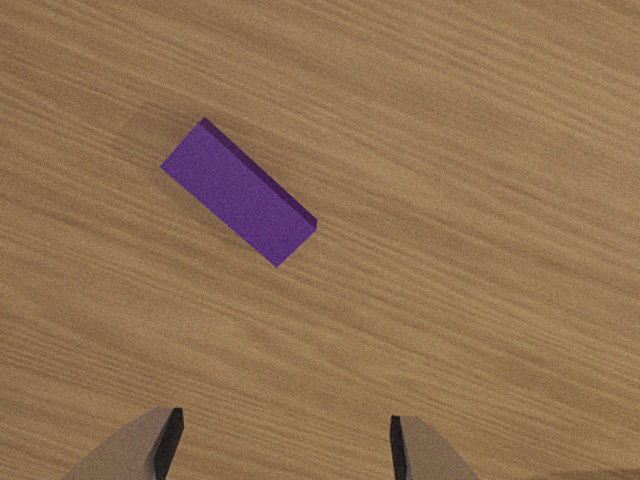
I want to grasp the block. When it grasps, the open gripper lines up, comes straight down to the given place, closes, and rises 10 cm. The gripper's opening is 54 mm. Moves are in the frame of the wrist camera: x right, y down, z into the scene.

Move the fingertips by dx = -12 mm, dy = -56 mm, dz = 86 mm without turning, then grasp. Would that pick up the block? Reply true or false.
true

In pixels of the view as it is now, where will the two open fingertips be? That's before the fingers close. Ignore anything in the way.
(206, 217) and (335, 220)

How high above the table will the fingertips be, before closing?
4 mm
